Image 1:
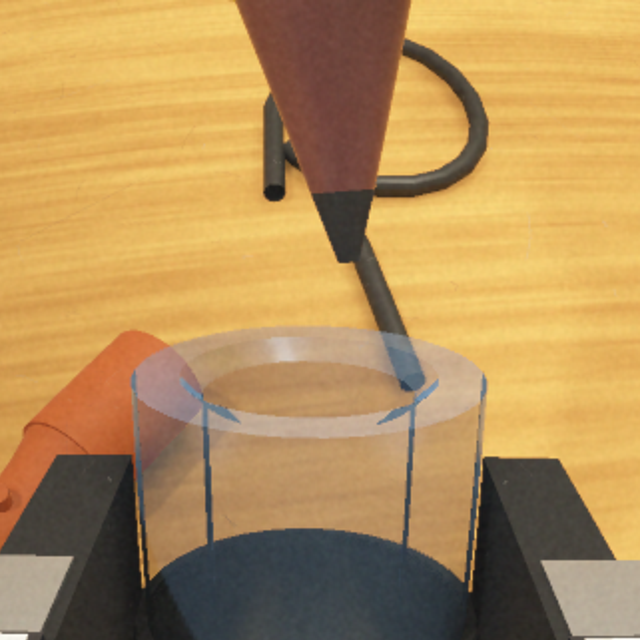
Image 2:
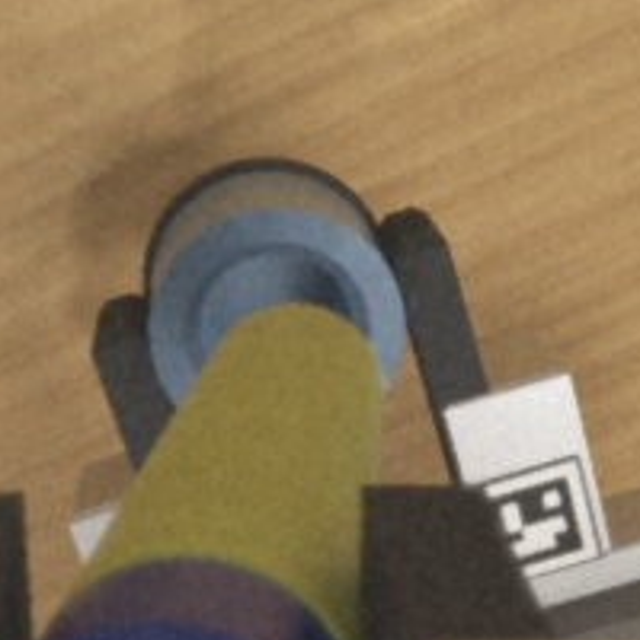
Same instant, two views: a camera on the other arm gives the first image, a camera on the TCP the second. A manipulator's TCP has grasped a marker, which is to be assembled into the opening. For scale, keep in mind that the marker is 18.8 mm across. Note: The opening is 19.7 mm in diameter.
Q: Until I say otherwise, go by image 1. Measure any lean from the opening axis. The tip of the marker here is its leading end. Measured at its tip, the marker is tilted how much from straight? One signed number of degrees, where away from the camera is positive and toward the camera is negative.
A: -8°

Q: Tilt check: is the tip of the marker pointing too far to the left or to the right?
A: right

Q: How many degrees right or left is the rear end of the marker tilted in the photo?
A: 6° left.

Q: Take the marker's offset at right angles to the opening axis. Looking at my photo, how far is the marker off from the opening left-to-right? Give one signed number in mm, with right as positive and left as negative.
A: +3.4 mm
